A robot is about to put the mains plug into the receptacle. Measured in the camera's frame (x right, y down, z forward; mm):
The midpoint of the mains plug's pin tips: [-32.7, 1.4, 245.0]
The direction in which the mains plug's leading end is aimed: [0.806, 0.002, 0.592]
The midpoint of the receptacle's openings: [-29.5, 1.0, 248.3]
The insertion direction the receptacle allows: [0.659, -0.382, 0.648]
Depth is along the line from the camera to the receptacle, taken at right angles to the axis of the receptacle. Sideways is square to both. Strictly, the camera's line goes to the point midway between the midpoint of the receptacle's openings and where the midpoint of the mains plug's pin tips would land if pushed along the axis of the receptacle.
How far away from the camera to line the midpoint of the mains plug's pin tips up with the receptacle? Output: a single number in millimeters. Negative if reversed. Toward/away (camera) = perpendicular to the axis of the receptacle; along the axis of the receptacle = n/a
0.5
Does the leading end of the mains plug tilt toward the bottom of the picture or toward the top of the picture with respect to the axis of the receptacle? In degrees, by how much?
down, 23.9°
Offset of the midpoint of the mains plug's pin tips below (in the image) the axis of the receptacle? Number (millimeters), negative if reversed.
-1.3
